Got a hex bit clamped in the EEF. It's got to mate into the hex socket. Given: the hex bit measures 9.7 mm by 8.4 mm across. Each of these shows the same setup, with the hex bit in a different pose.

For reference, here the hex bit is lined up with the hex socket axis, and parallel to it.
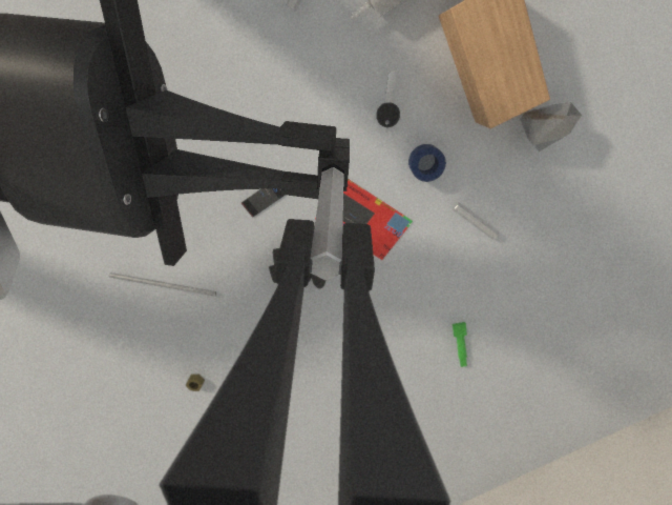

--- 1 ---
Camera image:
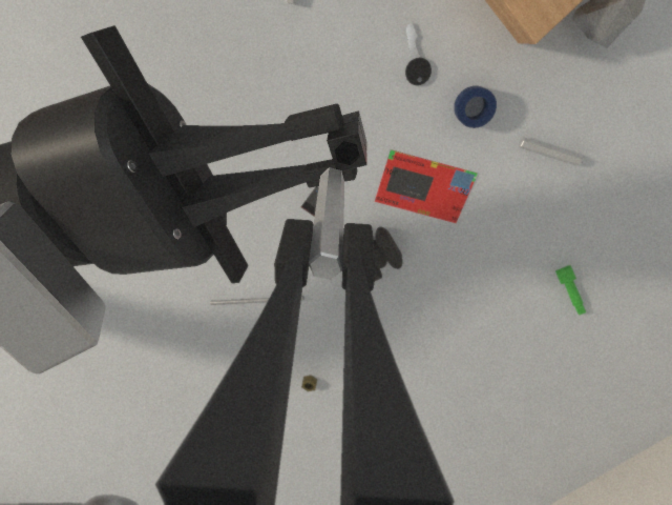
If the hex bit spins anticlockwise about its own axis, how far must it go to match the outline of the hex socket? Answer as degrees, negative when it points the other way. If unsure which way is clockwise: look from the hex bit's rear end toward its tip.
1
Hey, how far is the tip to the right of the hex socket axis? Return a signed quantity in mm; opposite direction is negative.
-4.4
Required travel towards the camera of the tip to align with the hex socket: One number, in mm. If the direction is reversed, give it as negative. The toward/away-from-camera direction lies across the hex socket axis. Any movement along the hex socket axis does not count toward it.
9.6
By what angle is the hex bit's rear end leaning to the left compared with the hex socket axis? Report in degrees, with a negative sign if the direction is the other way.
-2
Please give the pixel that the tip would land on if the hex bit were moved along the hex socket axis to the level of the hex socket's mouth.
[333, 175]

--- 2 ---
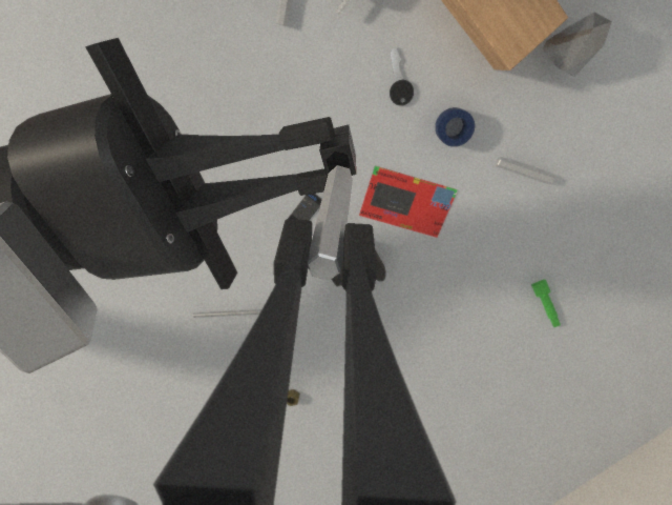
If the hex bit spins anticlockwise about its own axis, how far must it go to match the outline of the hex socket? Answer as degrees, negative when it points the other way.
-1
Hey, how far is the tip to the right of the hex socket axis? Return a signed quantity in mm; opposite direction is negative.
1.2
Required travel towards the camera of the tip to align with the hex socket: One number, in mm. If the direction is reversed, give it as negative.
1.8
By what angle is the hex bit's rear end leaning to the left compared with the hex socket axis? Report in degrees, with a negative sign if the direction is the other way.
4
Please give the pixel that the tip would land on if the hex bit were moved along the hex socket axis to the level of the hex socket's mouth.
[341, 167]

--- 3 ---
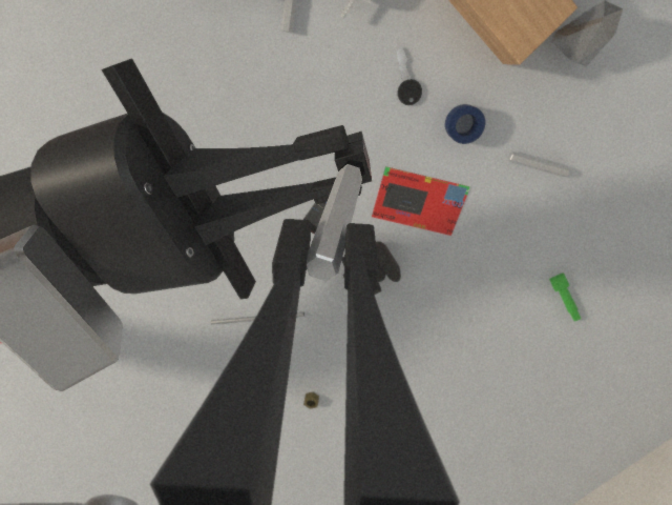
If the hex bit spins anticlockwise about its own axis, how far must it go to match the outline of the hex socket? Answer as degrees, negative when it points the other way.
2
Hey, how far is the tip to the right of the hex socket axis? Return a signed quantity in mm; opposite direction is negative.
-1.2
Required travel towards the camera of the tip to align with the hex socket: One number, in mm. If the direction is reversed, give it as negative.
-1.7
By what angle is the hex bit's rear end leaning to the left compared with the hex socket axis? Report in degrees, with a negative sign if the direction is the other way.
8
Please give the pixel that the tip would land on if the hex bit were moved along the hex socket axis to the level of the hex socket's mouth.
[350, 167]

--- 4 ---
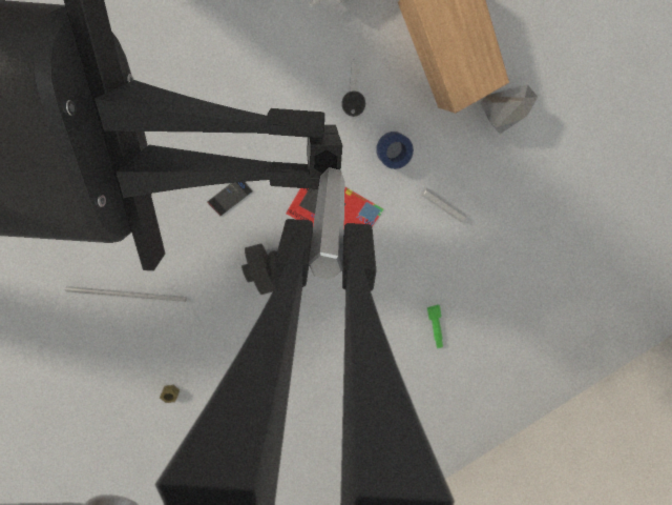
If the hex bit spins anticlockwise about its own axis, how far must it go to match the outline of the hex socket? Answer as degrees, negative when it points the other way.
-21
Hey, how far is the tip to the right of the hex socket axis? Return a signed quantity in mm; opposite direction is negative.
1.3
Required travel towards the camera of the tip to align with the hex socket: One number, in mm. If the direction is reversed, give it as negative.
6.3
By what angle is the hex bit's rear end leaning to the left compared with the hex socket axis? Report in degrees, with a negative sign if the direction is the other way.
7
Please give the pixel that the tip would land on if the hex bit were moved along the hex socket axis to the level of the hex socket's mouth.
[332, 176]

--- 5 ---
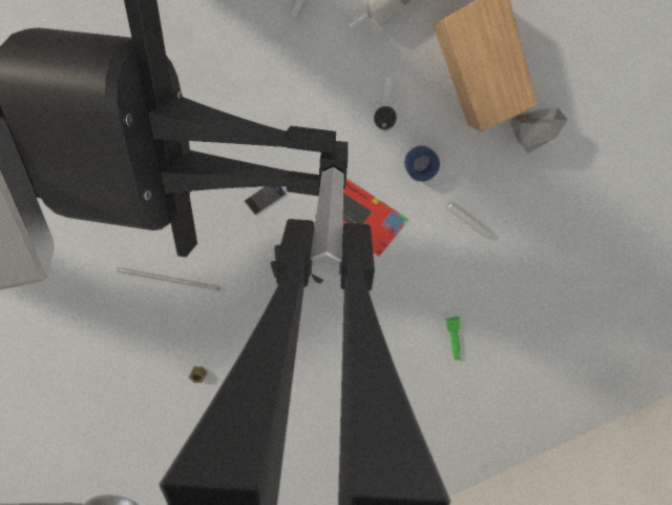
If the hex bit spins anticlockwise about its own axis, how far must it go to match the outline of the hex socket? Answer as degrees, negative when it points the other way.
0
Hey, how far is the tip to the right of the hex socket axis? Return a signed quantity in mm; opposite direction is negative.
0.0
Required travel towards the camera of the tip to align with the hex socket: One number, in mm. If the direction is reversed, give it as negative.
-7.1
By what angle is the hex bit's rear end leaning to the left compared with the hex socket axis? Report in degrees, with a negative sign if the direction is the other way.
0
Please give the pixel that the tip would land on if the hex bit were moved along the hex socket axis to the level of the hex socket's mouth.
[334, 159]
